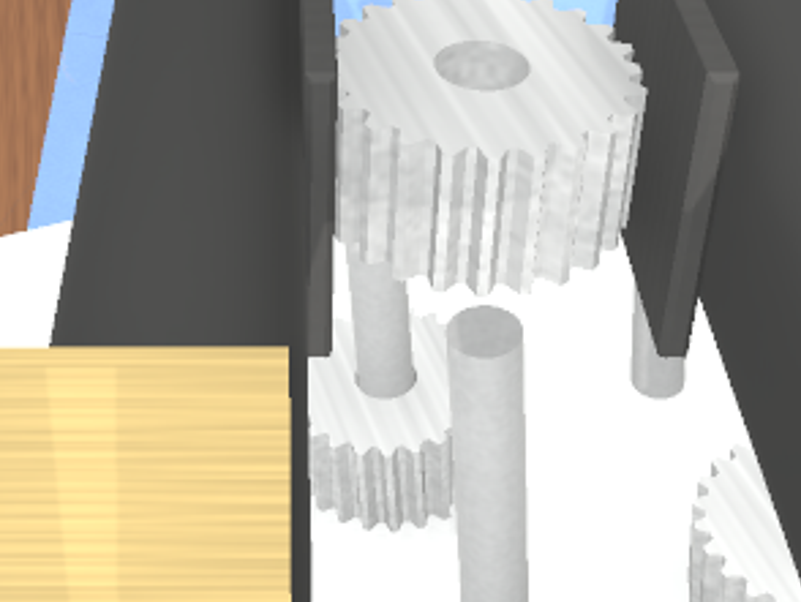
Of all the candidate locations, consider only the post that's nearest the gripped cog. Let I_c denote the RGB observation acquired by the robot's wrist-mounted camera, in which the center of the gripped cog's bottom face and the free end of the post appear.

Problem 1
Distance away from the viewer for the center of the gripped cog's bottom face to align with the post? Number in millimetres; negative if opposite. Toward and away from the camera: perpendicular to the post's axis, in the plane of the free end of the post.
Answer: -0.1

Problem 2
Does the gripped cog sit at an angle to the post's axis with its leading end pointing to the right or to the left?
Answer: Left

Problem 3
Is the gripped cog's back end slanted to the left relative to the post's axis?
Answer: No

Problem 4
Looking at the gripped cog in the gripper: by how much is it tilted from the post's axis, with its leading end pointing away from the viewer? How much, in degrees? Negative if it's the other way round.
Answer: -1
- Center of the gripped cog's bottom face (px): (471, 195)
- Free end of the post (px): (484, 331)
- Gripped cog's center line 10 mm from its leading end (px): (480, 78)
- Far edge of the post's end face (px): (483, 305)
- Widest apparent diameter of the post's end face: 78 px
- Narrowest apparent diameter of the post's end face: 53 px
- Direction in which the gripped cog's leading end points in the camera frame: [0.00, 0.85, 0.53]
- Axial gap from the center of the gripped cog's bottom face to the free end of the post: 12.9 mm
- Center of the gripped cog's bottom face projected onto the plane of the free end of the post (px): (476, 330)
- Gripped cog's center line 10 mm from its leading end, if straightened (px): (466, 79)
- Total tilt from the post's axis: 6°
